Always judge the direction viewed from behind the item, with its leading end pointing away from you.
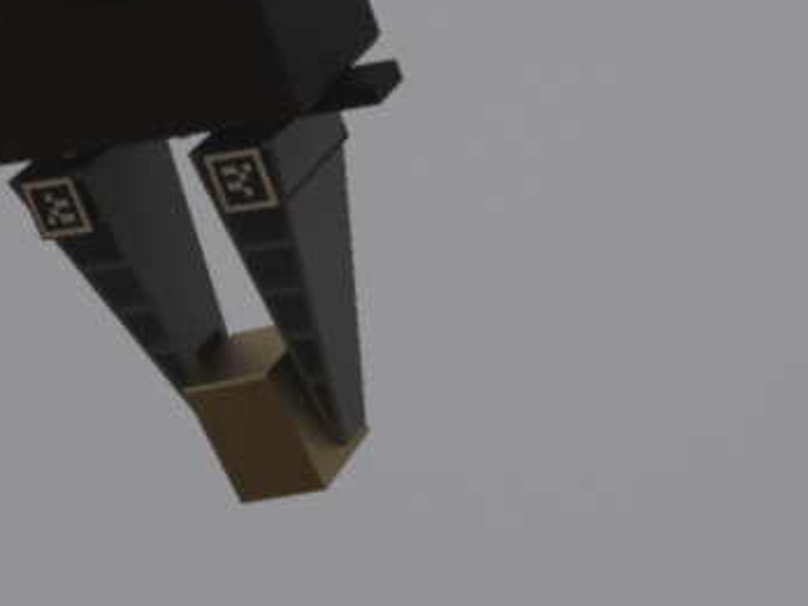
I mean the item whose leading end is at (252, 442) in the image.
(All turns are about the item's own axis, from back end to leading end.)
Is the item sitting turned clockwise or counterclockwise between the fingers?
Clockwise
